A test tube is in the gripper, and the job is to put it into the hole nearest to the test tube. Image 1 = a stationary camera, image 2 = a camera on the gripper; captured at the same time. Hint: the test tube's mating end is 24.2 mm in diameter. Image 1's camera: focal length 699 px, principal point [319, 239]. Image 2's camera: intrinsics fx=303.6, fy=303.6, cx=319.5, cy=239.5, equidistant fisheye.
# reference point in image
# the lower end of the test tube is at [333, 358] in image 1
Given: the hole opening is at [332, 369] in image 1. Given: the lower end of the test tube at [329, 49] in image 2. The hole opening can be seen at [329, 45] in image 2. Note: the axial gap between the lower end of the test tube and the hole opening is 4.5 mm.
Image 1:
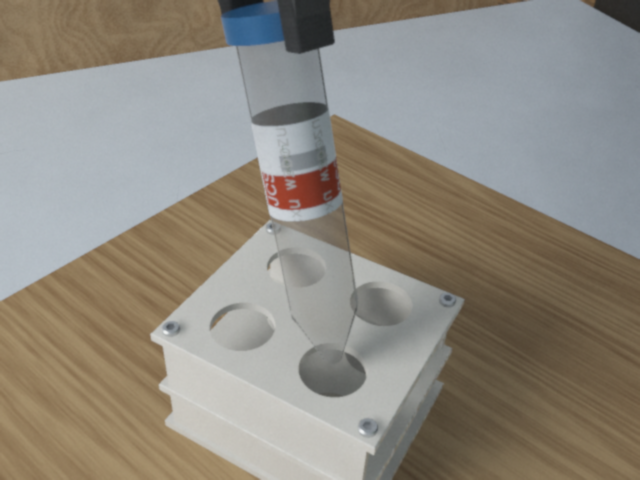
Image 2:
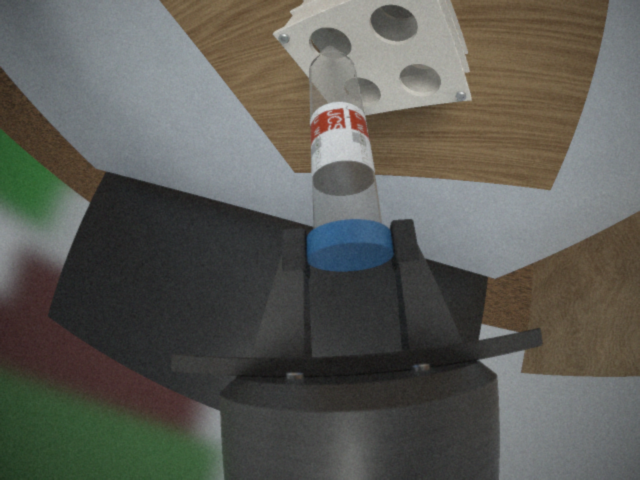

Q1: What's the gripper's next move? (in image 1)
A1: Swing the test tube's tail end 12° right and 14° toward the camera, pivoting on its tip. Move the test tube 1.1 mm toward the camera. Then slide it straight in.
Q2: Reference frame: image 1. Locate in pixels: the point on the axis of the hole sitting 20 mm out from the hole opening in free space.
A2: [336, 332]
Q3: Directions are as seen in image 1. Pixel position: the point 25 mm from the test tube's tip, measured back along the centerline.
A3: [322, 300]
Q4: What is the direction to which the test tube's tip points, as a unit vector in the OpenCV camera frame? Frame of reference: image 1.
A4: [0.15, 0.89, 0.43]
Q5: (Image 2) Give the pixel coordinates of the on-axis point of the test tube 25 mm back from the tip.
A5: [332, 74]
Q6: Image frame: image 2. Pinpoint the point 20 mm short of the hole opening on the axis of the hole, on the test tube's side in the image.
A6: [320, 64]
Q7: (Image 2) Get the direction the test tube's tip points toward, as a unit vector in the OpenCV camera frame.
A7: [-0.04, -0.92, 0.38]
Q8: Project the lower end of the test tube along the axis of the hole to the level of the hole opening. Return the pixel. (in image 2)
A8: [331, 45]
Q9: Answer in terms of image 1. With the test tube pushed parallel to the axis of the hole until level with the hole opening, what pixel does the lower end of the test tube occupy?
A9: [332, 366]
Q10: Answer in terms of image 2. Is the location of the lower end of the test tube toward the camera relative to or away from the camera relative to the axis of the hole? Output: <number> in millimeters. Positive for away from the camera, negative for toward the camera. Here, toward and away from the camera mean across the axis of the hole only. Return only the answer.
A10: +0.1
